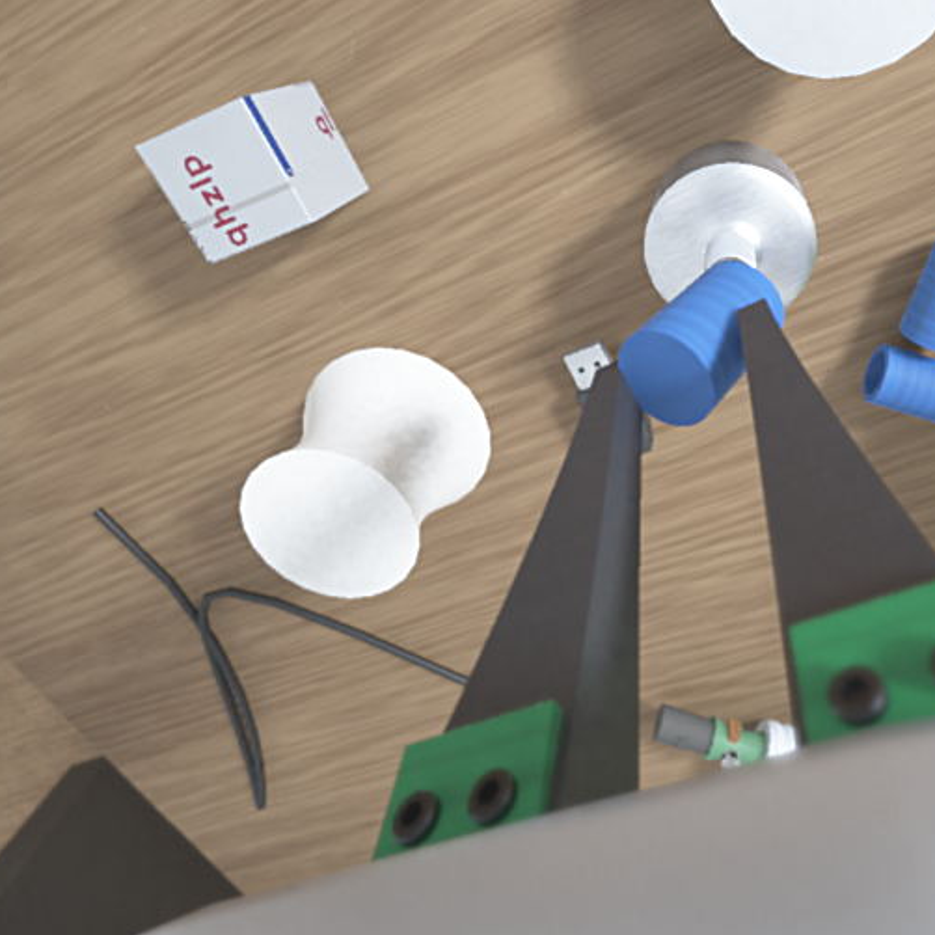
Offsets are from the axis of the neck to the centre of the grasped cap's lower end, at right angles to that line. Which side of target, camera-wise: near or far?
Near.

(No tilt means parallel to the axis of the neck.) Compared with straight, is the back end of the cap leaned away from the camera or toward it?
Away from the camera

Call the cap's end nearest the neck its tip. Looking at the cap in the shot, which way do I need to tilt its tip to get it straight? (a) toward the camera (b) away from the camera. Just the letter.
b

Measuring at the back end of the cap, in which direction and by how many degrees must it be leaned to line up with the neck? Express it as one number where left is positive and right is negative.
-28°

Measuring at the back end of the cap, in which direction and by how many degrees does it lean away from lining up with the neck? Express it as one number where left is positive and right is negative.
+28°

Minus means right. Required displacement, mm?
1.6 mm

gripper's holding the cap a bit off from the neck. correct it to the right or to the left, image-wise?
to the left
